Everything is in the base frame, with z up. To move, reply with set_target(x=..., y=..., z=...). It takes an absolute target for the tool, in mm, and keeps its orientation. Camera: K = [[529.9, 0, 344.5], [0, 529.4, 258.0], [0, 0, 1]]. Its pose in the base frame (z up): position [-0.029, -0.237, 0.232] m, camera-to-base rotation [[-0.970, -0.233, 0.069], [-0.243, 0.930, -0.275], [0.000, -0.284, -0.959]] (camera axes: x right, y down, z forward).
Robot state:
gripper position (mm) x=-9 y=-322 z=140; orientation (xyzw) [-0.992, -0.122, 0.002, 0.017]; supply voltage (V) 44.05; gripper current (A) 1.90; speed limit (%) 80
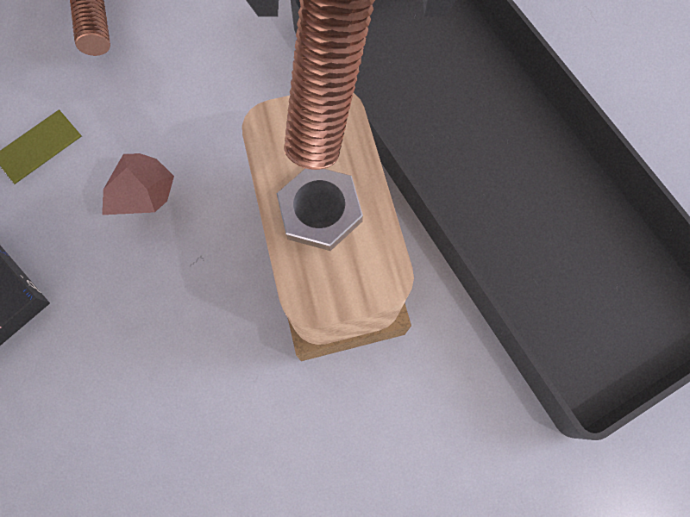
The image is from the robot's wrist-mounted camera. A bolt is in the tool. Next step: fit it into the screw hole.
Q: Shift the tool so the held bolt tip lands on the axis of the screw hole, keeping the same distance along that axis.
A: set_target(x=-11, y=-317, z=140)
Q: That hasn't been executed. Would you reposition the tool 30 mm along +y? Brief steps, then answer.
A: Now at x=-9 y=-322 z=140
Move by x=0 y=30 z=0
x: -9 + 0 = -9
y: -322 + 30 = -292
z: 140 + 0 = 140
Answer: set_target(x=-9, y=-292, z=140)
